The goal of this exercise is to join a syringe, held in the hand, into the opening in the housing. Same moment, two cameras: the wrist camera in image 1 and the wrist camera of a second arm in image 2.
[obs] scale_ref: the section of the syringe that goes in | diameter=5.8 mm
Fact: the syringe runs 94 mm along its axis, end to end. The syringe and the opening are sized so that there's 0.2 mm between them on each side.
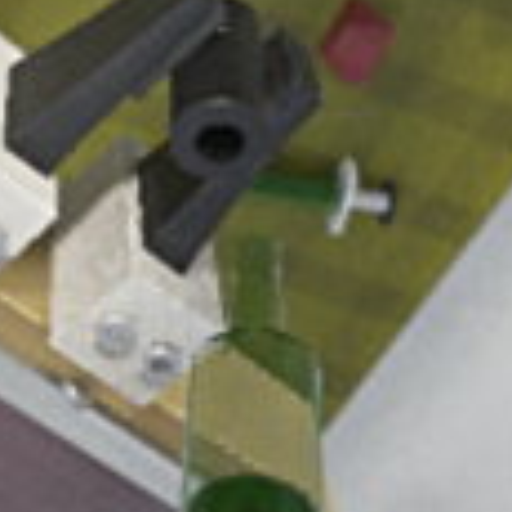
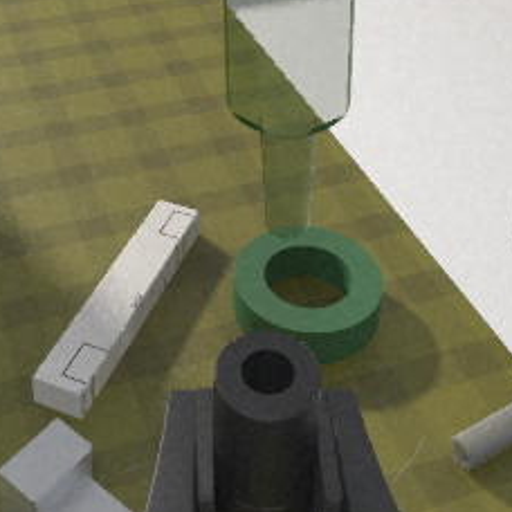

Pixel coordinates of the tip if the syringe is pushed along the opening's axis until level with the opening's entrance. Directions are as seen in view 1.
x=249, y=136
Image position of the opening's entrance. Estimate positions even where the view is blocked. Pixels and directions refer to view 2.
x=267, y=371
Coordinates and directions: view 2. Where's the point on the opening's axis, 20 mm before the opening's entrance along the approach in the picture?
x=273, y=238
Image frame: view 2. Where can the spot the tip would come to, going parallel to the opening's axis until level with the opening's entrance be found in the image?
x=280, y=348
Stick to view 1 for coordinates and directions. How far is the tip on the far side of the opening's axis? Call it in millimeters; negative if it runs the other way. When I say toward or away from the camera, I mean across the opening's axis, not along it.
-0.9
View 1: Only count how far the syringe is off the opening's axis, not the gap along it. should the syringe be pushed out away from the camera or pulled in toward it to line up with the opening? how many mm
pushed out away from the camera, 0.9 mm
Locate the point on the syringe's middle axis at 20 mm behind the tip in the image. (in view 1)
x=253, y=395
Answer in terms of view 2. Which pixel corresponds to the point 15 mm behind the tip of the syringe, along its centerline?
x=287, y=114
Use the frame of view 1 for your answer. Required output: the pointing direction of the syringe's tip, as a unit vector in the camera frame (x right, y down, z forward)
[0.08, -0.57, 0.82]
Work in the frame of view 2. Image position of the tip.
x=287, y=223
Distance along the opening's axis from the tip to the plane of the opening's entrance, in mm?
19.1 mm
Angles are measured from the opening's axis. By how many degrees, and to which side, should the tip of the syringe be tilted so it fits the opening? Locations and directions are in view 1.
3° to the left
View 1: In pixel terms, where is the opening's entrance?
x=220, y=143
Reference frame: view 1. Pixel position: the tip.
x=256, y=248
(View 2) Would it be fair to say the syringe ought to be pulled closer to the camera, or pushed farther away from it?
pulled
